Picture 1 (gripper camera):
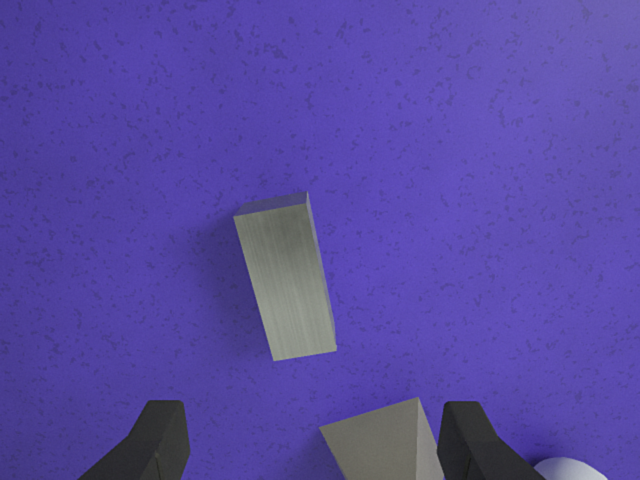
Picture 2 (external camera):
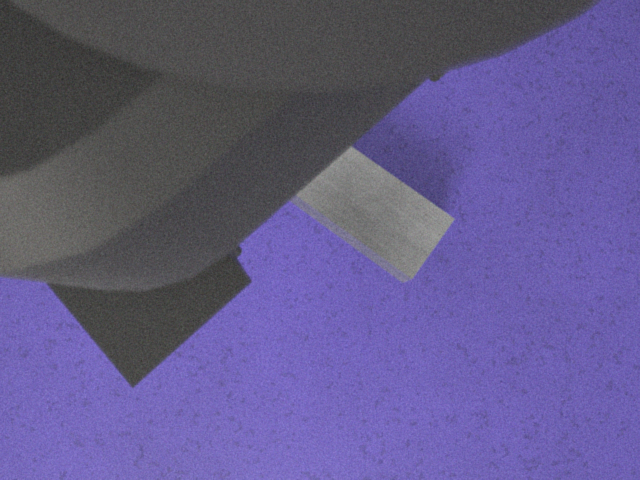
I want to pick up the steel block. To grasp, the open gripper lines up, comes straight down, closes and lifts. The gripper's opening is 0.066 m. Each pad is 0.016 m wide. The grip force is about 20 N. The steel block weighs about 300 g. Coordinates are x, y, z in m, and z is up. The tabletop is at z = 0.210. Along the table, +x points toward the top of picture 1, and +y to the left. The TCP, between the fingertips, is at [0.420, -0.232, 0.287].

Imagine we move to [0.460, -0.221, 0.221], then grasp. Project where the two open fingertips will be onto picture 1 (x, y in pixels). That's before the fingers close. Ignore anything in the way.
[205, 212] and [372, 213]

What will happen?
It's held firmly, and lifts cleanly.
